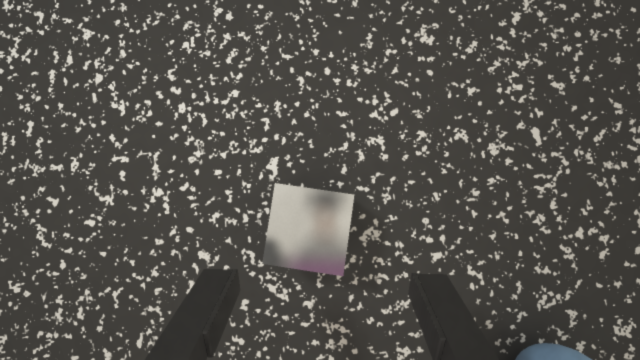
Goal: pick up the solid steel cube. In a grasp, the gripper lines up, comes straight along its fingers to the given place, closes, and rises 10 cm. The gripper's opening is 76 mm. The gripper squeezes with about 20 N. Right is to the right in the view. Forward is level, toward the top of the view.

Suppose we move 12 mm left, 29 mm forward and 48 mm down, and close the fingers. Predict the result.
It's held firmly, and lifts cleanly.

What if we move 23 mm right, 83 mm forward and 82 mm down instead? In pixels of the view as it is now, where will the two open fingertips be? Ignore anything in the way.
(305, 138) and (403, 139)

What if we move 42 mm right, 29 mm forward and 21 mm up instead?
(334, 216) and (540, 220)

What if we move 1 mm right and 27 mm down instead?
(257, 264) and (395, 267)

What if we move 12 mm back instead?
(238, 306) and (410, 310)
